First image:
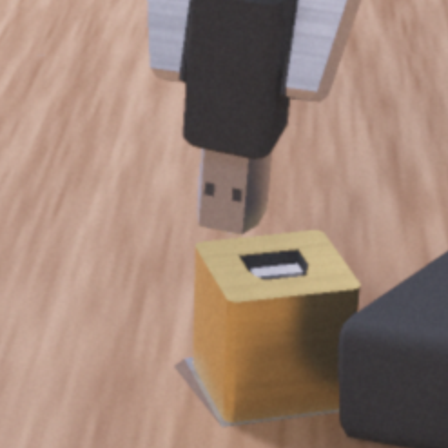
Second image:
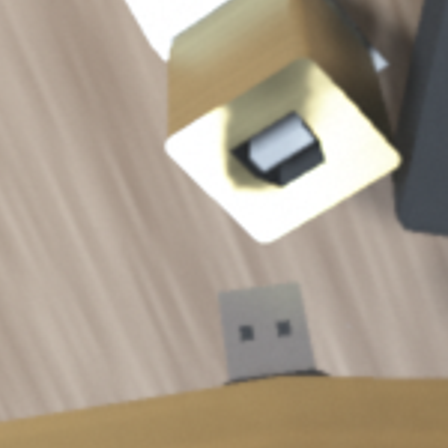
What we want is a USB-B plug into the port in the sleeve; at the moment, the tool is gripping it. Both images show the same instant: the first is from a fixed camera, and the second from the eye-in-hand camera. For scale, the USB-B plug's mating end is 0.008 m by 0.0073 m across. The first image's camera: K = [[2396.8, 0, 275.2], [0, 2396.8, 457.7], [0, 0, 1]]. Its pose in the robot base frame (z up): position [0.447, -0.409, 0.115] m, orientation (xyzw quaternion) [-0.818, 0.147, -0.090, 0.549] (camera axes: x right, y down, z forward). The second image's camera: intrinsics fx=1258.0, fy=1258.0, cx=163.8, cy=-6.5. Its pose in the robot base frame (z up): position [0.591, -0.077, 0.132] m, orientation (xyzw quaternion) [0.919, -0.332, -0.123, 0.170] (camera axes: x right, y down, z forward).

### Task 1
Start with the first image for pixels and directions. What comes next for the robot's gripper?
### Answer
Swing the USB-B plug's rear end 2 degrees to the left and 5 degrees away from the viewer, pivoting on its tip. Twist it 32 degrees anticlockwise, as seen from its rear end. Move the USB-B plug 6 mm to the right and 9 mm away from the viewer. Then guide it straight in.

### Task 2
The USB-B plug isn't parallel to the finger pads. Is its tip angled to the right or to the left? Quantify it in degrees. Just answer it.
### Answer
left, 4 degrees
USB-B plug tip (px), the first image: (228, 218)
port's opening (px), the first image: (276, 265)
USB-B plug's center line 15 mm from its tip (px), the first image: (237, 111)
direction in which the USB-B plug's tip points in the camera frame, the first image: [-0.08, 0.80, 0.59]
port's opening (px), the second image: (283, 153)
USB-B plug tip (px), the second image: (260, 310)
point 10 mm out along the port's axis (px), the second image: (291, 219)
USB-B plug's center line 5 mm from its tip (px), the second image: (266, 350)
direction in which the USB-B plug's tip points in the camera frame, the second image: [-0.06, -0.57, 0.82]
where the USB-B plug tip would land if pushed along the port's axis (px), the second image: (254, 234)
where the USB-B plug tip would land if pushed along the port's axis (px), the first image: (226, 296)

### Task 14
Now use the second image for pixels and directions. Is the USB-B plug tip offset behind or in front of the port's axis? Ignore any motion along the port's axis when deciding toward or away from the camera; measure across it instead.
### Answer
behind

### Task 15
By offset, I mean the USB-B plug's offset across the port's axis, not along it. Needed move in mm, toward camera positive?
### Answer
11 mm
